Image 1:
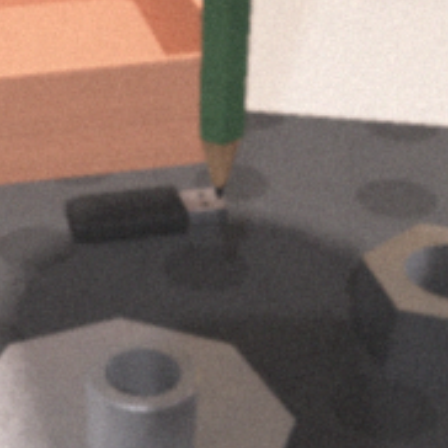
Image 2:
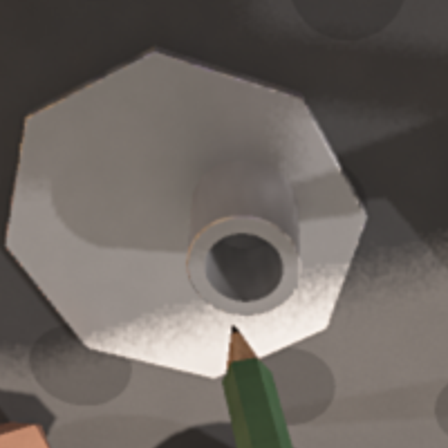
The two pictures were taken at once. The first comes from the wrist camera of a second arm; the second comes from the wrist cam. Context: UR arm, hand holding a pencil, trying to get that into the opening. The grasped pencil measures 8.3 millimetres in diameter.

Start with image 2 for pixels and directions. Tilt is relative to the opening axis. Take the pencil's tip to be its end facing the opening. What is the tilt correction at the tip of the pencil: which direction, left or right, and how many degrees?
Right, 9°
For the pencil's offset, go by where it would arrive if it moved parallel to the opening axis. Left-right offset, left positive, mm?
1.6 mm
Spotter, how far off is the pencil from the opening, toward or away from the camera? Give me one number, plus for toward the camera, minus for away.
+12.2 mm
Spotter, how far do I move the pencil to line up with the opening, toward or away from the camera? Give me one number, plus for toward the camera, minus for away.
-12.2 mm
